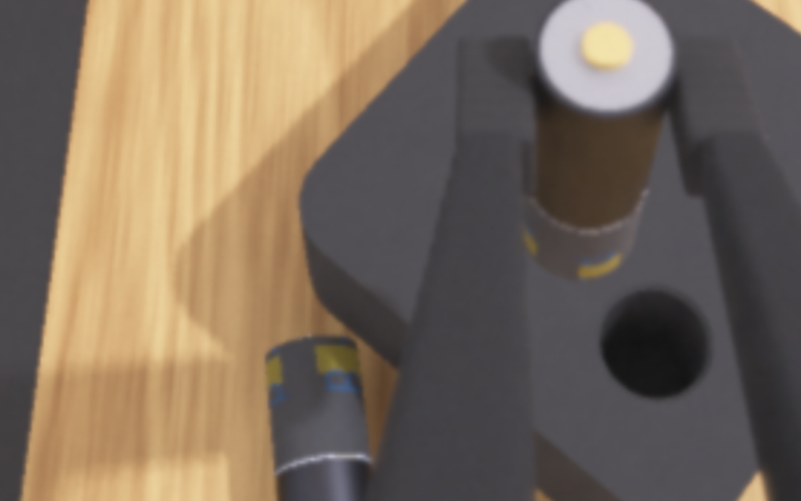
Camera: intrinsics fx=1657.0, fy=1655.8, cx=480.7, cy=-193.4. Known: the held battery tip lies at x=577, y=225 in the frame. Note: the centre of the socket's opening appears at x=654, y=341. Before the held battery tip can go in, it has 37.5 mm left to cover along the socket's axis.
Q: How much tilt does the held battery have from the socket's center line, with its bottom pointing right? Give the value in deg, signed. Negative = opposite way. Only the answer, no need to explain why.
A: 1
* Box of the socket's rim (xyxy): [600, 288, 708, 397]
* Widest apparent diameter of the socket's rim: 112 px
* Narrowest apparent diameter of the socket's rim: 104 px
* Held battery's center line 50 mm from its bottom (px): x=606, y=49
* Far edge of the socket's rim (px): x=667, y=290
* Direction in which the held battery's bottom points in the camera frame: [-0.01, 0.56, 0.83]
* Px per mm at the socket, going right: 7.2
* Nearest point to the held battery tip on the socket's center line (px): x=688, y=246
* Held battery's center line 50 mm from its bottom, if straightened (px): x=615, y=40
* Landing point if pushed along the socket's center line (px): x=558, y=322
